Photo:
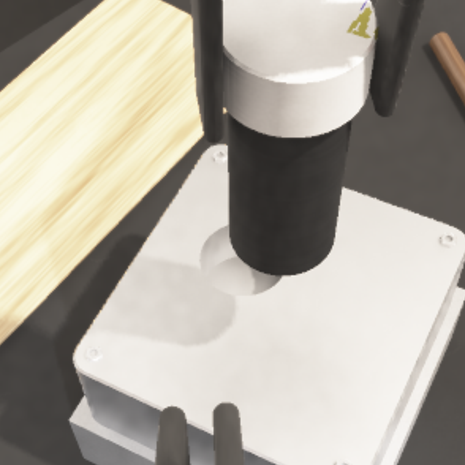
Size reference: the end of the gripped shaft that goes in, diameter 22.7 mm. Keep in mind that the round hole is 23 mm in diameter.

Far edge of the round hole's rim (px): (244, 222)
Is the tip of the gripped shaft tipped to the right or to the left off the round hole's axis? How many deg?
Left, 1°
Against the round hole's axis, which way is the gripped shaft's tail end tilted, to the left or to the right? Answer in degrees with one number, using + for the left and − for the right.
-1
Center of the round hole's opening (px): (243, 258)
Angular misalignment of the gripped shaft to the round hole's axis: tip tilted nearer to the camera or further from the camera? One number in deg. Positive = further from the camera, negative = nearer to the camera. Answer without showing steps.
0
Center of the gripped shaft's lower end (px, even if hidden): (281, 235)
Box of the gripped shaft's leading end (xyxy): [235, 198, 328, 274]
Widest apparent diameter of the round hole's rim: 88 px
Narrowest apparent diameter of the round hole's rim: 73 px
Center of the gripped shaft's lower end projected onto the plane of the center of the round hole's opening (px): (278, 321)
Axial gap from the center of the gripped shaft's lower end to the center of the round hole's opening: 38 mm
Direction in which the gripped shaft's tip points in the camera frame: [0.05, 0.55, 0.84]
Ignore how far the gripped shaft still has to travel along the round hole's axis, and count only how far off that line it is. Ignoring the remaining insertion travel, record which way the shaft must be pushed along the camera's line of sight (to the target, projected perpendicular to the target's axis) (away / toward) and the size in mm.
Away, 19 mm
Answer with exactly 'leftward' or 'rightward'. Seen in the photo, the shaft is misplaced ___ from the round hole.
rightward
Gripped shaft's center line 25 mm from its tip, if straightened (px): (284, 161)
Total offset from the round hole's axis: 21 mm
